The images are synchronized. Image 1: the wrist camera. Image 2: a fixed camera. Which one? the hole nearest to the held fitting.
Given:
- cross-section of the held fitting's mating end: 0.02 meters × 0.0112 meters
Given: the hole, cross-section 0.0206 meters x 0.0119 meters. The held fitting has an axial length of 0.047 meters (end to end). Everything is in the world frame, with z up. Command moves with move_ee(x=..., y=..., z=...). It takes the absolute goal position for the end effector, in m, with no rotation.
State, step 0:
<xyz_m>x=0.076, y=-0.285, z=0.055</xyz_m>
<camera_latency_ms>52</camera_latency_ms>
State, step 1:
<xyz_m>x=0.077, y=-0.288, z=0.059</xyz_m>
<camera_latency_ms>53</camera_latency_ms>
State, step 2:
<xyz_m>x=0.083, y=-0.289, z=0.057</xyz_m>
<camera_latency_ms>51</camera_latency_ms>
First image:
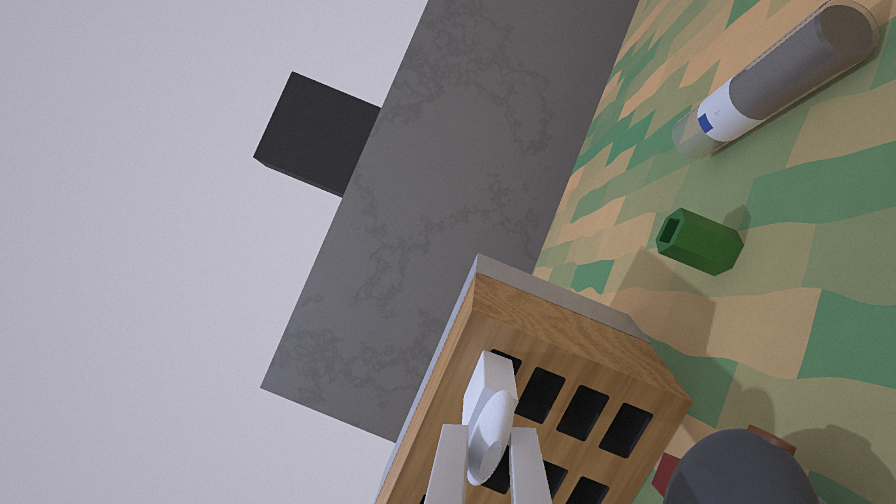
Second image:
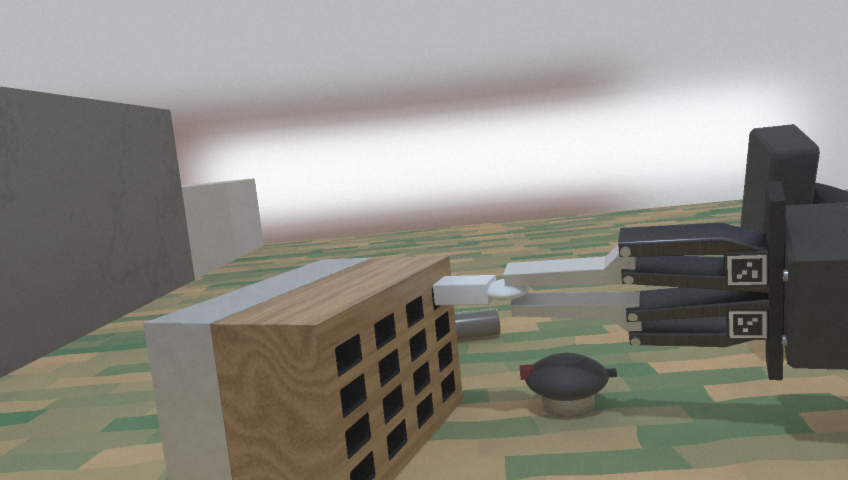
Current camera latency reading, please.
51 ms

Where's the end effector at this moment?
x=0.083, y=-0.289, z=0.057

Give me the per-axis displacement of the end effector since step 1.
x=0.006, y=-0.001, z=-0.002
